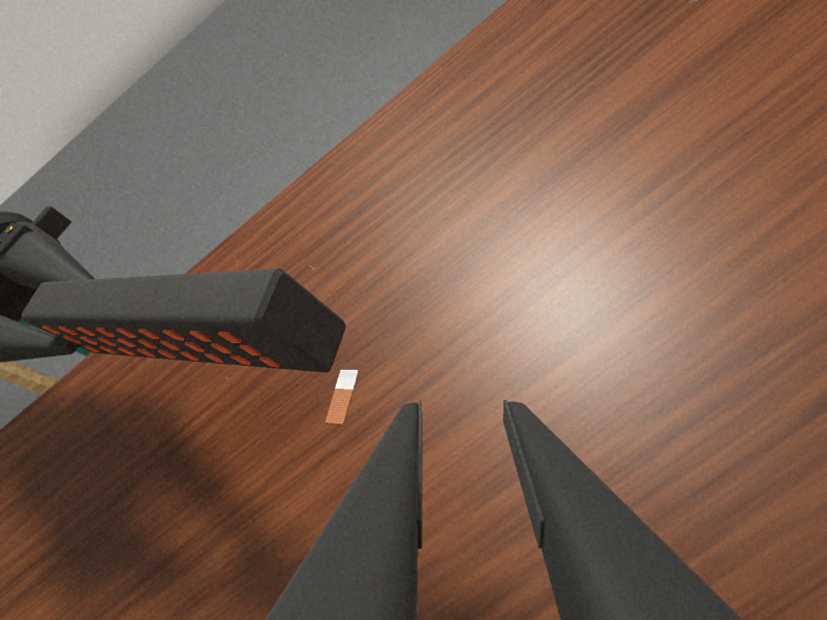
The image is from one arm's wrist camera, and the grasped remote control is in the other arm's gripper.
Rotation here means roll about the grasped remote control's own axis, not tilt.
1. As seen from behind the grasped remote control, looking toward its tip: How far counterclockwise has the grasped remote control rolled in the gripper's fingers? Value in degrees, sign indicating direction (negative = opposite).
-5
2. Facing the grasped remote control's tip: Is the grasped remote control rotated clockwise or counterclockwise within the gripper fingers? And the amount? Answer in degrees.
Counterclockwise, 5°
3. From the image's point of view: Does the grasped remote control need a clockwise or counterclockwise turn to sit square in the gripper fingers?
Clockwise
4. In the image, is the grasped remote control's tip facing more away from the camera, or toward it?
Toward
